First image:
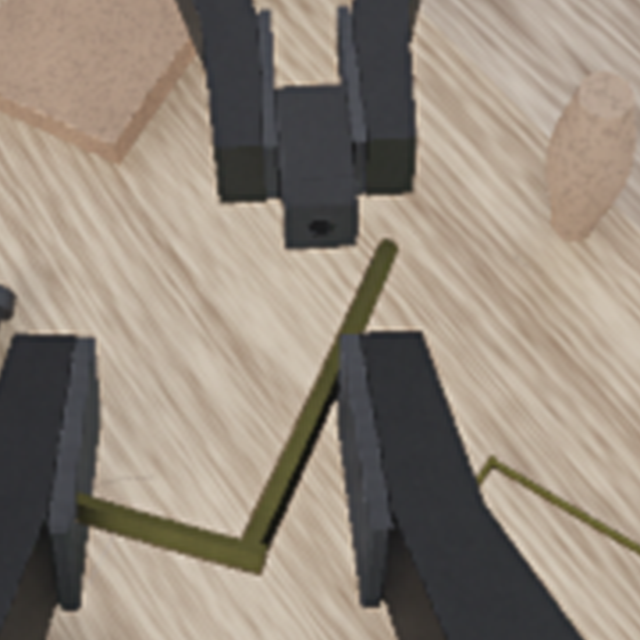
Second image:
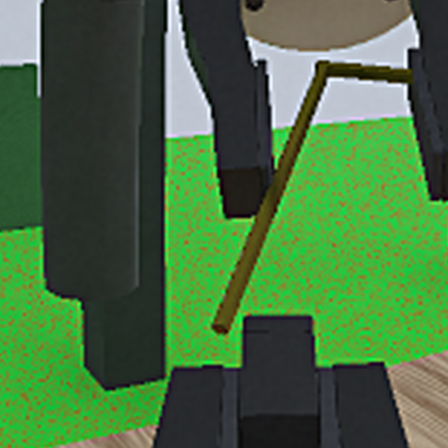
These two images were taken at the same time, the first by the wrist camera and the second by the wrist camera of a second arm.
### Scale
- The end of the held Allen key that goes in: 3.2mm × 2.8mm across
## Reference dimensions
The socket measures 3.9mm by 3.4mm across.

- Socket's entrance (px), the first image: [320, 228]
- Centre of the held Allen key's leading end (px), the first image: [388, 247]
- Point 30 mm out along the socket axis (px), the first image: [334, 414]
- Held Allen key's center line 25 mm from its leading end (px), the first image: [345, 344]
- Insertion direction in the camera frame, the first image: [-0.01, -0.69, 0.73]
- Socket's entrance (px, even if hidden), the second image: [278, 340]
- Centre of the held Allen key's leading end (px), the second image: [219, 330]
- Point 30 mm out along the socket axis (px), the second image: [276, 244]
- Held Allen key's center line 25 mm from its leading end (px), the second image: [266, 212]
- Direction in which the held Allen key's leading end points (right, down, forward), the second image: [-0.28, 0.70, -0.65]
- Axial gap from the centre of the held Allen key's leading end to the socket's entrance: 4 mm
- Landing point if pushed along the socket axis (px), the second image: [218, 343]
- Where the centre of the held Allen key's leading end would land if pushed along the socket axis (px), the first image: [385, 227]

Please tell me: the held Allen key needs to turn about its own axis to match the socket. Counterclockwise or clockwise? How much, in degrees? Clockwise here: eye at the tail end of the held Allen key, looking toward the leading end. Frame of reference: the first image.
Unclear from this view: somewhere between 8° clockwise and 32° counterclockwise. A closer look or another angle would help.

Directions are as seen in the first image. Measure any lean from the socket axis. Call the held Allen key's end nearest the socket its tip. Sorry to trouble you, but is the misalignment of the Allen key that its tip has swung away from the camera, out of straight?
Yes

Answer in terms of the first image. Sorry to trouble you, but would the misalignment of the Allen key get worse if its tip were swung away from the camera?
Yes

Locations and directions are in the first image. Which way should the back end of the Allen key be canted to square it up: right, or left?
It should be canted right.

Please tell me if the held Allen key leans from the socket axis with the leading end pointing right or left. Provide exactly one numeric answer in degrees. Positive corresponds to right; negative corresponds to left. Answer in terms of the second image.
-16
